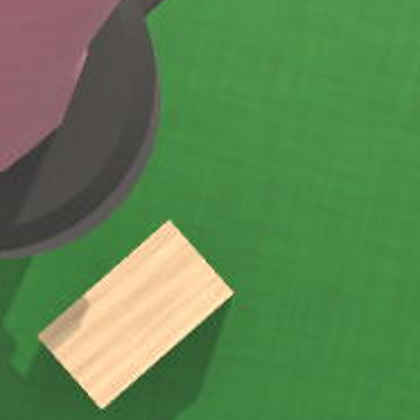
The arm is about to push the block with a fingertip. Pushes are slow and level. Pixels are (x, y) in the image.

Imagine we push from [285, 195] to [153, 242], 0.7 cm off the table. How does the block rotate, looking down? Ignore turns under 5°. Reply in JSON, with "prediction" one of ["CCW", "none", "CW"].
{"prediction": "CCW"}

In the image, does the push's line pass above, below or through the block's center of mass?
Above it

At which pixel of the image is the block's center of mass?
[137, 314]
